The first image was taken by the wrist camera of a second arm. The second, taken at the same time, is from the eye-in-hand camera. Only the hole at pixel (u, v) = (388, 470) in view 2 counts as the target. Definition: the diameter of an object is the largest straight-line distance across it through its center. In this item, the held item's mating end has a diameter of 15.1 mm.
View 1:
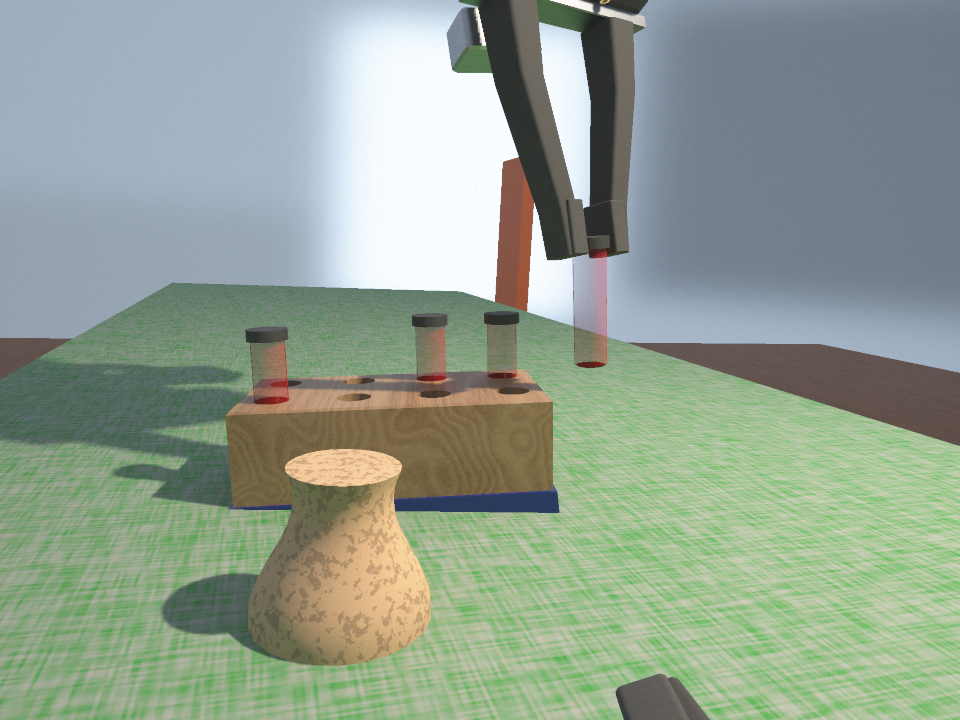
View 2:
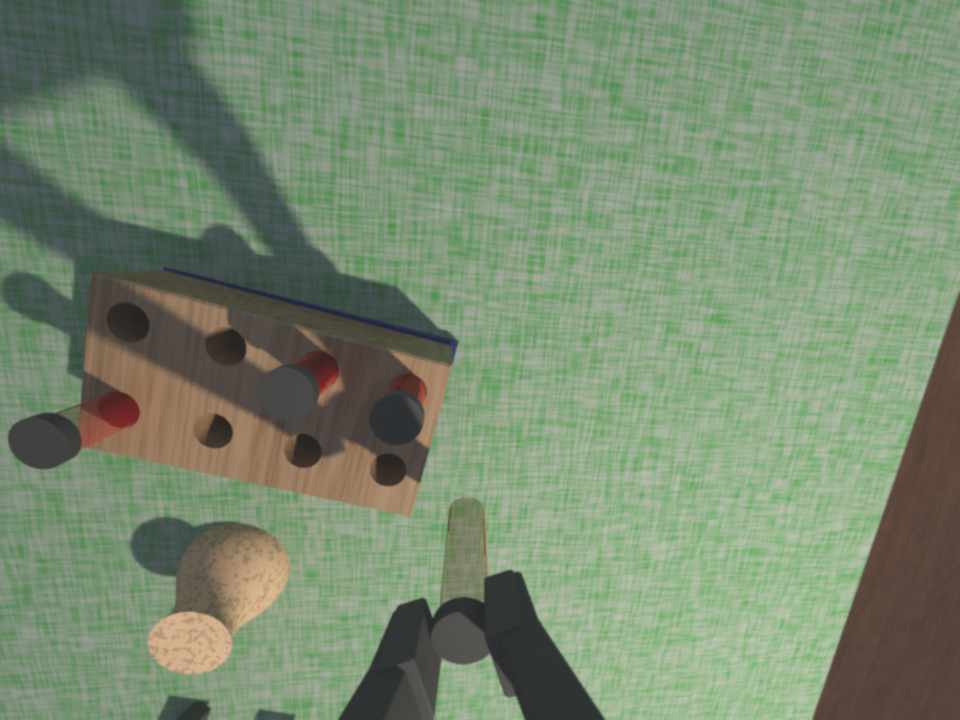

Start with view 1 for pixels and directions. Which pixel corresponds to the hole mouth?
(512, 390)
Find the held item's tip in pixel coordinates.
(590, 364)
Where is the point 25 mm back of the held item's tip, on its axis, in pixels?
(590, 311)
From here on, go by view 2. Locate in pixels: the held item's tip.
(466, 511)
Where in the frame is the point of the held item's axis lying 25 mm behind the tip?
(465, 554)
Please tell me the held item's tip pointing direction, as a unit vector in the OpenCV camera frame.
[-0.02, -0.24, 0.97]
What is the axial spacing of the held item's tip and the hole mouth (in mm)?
11.9 mm
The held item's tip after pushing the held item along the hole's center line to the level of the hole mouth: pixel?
(466, 496)
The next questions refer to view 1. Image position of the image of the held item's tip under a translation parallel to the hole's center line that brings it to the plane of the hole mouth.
(590, 389)
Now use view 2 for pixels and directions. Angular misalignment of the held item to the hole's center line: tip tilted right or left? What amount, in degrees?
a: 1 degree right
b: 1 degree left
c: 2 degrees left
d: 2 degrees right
d
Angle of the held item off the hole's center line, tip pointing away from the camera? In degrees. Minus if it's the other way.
-1
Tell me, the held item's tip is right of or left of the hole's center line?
right
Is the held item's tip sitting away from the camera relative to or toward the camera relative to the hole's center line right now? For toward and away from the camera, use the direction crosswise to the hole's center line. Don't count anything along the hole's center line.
away
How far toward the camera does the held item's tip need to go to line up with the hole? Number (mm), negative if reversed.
8.5
